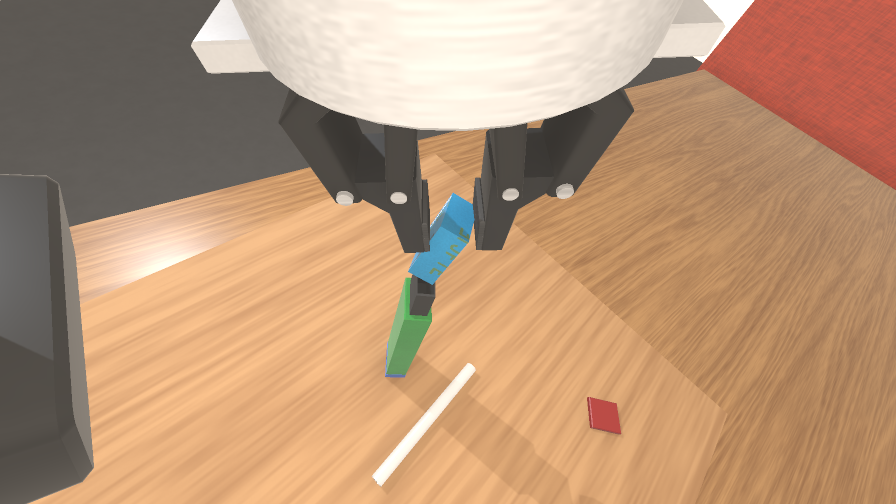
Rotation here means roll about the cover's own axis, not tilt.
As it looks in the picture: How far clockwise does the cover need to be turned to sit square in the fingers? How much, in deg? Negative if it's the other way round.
-16
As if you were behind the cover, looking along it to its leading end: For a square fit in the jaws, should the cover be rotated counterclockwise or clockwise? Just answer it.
Counterclockwise
